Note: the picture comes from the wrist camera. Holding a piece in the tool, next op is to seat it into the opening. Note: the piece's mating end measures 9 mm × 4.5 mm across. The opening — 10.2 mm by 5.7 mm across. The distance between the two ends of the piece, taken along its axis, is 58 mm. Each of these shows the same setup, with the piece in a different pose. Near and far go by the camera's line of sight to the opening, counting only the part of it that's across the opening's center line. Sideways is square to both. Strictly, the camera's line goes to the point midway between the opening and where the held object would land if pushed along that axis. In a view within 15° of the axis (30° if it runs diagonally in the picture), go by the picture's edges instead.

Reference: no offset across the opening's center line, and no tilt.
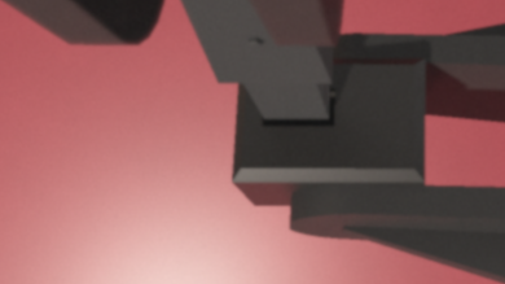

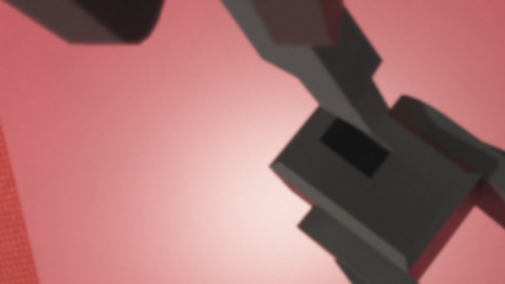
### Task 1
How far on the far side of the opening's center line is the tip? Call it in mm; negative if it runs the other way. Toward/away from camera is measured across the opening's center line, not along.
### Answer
1.4
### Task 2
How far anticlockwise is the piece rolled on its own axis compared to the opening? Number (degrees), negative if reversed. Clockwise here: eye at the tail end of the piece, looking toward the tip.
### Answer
6
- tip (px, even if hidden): (355, 108)
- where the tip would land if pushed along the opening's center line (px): (365, 131)

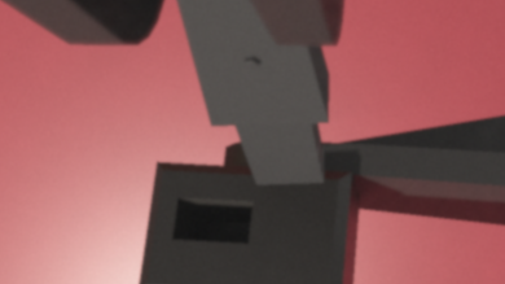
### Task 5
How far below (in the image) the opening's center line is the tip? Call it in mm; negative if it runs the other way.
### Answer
-6.9
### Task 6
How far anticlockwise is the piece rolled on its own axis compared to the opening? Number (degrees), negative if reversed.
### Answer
5
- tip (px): (291, 169)
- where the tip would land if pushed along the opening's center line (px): (291, 171)
